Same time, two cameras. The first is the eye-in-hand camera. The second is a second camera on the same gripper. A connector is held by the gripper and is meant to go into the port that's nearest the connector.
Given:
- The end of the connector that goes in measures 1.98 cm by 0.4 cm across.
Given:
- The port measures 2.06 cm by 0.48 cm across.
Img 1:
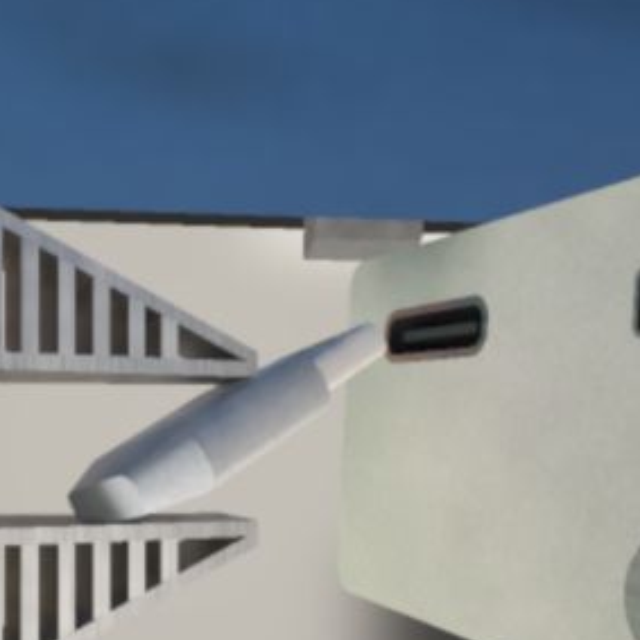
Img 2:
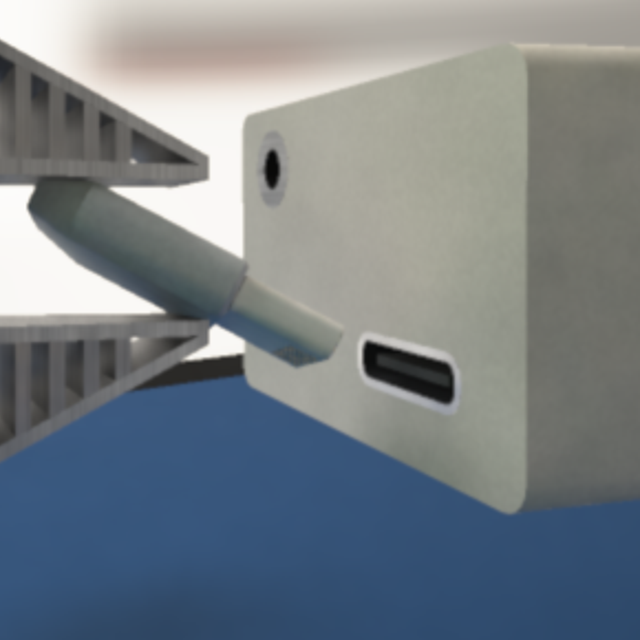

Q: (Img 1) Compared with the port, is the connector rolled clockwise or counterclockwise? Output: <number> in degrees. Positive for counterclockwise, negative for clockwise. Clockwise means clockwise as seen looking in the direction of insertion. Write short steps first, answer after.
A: Across its leading end, its midline runs from (318,342) to (334,371)
Matched to the port, that would run from (320,341) to (332,371)
So it's rolled about 9° counterclockwise
Answer: 9
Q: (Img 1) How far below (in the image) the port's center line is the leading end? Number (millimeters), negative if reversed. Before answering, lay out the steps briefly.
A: Leading end at (326,356), port at (431,331)
Gap along the axis ≈ 12.4 mm
Pushed straight in, it lands at (416,362)
Its miss has a component of 31.4 px down in the image
Scale that way ≈ 8.17 px/mm
Offset = 31.4 / 8.17 = 3.8 mm
Answer: 3.8
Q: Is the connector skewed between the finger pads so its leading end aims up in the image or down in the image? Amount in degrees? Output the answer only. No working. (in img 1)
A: up, 28°
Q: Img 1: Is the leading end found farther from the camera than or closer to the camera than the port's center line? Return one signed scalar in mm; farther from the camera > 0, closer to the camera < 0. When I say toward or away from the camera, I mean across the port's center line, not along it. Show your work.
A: Img 1: leading end at (326,356), port at (431,331)
Img 2: leading end at (319,349), port at (404,370)
Let g be the gap along the axis, d the offset away from img 1's camera, and s the offset downward in img 1
s ≈ 3.8 mm
In img 1 it looks 11.9 mm out along the axis: 0.85 g + 0.53 d - 0.01 s = 11.9
In img 2 it looks 8.9 mm out along the axis: 0.87 g - 0.48 d - 0.15 s = 8.9
Solving: g = 12.4 mm, d = 2.7 mm
Answer: 2.7
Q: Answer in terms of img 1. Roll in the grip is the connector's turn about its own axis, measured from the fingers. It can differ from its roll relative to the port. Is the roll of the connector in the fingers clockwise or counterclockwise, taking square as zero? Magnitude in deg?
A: counterclockwise, 11°
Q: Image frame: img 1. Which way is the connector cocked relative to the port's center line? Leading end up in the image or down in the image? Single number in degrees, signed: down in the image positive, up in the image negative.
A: -26
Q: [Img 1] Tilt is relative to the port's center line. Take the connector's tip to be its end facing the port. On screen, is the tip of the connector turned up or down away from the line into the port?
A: up
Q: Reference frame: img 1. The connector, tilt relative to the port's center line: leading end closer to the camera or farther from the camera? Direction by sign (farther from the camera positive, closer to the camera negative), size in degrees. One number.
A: 23
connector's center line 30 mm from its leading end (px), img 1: (146,475)
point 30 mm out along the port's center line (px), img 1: (198,314)
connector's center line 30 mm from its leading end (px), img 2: (85,226)
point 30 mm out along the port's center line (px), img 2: (162,386)
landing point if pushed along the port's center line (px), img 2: (418,343)
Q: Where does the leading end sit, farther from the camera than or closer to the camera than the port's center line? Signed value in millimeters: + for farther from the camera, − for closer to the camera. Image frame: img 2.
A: -3.6
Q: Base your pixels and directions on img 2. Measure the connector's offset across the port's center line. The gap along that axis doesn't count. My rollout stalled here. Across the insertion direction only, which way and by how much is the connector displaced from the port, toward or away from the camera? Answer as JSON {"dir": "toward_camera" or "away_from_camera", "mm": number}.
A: {"dir": "toward_camera", "mm": 3.6}
